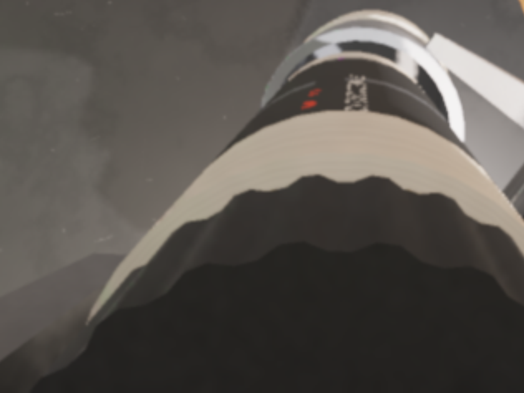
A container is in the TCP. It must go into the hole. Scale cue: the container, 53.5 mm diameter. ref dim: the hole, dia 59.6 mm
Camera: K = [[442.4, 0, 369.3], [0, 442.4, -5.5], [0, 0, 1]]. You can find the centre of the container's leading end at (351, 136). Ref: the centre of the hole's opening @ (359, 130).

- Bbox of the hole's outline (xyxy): [269, 40, 451, 220]
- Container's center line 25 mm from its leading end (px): (350, 165)
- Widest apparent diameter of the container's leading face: 158 px
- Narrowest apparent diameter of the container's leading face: 156 px
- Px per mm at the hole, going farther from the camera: 3.0
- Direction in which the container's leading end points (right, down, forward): [-0.03, 0.02, 1.00]
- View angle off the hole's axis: 19.1 degrees
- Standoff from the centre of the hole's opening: 5.4 mm
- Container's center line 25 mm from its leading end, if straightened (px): (341, 170)
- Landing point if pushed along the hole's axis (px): (353, 130)
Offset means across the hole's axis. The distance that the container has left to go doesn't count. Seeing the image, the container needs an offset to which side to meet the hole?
The right
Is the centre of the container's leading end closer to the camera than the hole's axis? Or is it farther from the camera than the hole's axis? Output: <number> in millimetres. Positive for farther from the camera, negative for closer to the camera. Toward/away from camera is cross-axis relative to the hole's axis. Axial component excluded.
0.5
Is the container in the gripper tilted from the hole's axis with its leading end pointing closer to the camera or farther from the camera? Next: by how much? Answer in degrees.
4.0 degrees farther
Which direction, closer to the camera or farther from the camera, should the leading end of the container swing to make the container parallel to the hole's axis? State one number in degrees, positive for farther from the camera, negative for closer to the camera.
-4.0
